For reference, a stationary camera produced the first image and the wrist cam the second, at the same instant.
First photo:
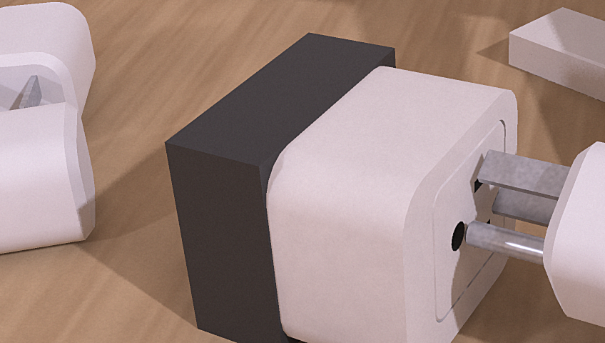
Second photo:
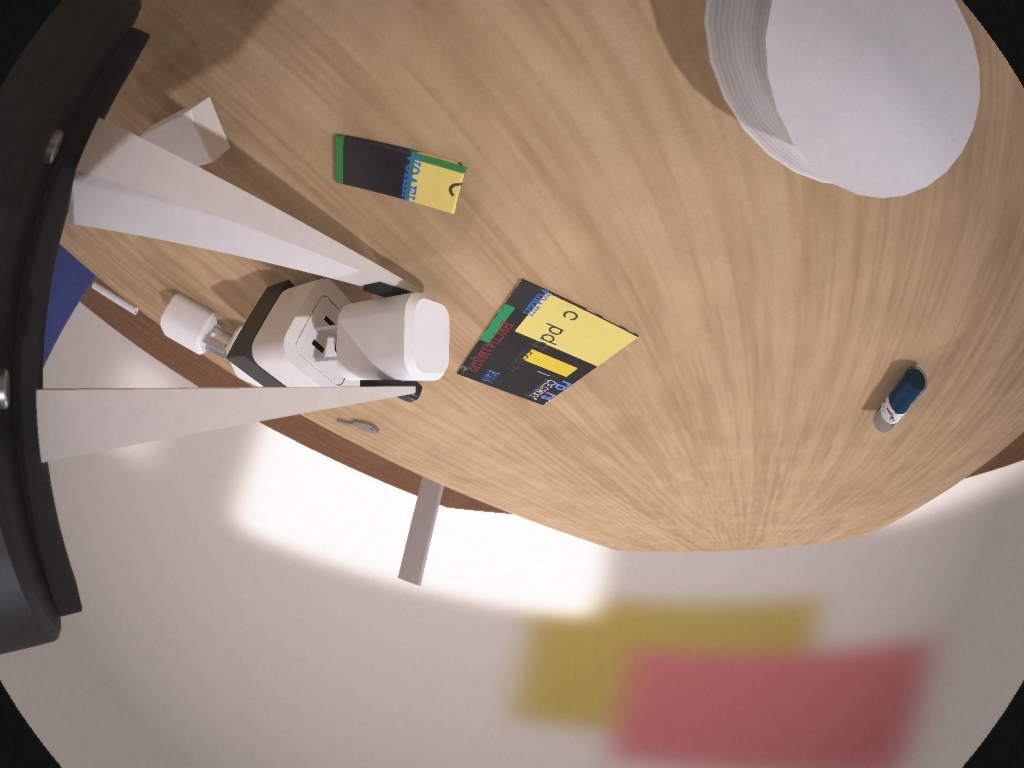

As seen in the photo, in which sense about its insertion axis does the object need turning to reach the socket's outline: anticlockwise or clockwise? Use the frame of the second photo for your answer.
clockwise
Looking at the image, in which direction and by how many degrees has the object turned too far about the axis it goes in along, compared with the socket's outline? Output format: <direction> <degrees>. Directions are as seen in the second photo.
counterclockwise 30
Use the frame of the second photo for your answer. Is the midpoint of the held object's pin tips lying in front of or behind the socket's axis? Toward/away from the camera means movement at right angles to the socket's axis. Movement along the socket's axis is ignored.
in front
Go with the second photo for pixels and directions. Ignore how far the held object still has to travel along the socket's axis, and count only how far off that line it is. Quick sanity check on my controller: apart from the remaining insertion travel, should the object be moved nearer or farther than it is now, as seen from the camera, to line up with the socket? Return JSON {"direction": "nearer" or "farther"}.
{"direction": "farther"}
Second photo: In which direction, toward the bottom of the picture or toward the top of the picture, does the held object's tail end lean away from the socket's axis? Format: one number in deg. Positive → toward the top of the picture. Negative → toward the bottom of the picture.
0
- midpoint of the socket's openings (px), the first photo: [471, 220]
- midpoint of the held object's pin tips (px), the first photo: [479, 204]
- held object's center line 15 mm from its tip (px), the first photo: [556, 223]
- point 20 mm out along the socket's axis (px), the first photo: [573, 246]
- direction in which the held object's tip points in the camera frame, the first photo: [-0.85, -0.21, 0.49]
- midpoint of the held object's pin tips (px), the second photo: [329, 346]
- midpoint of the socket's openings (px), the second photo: [331, 341]
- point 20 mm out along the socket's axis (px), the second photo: [362, 337]
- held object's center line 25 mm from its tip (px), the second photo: [370, 342]
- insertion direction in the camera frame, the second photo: [-0.93, 0.00, 0.36]
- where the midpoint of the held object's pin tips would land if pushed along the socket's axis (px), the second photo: [327, 346]
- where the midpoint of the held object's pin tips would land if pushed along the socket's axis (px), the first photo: [472, 203]
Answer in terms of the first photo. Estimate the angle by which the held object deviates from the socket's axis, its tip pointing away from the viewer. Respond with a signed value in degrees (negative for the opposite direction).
0
